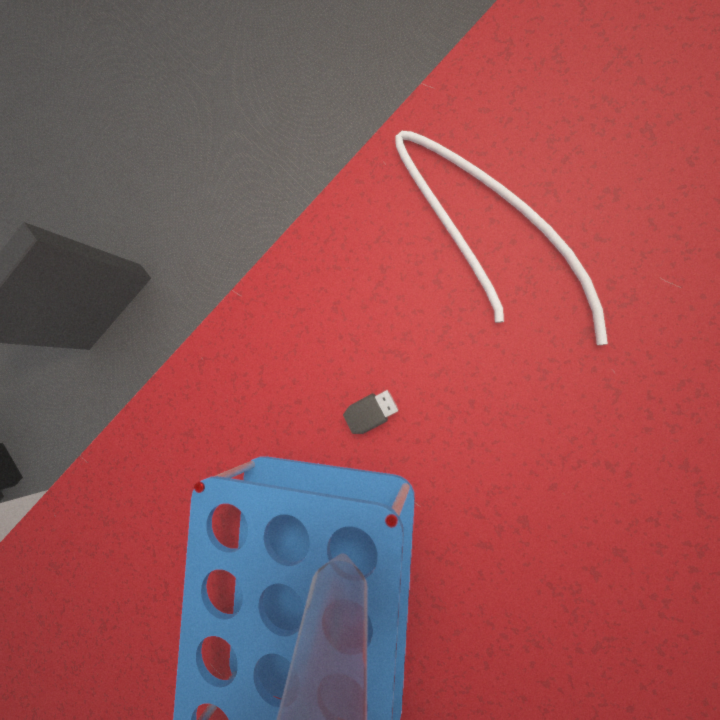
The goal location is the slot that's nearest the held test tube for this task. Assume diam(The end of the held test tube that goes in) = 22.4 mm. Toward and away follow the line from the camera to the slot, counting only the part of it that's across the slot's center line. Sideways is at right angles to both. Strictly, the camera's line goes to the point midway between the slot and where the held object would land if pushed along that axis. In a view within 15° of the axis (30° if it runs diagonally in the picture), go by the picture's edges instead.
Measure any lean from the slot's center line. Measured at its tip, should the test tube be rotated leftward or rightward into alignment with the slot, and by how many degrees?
Rightward, 13.1°

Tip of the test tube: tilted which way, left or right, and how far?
13.1° to the left

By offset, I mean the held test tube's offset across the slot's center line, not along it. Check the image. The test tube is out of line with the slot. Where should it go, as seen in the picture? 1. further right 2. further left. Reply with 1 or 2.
1

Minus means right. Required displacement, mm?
-2 mm

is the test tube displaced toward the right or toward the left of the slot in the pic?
toward the left
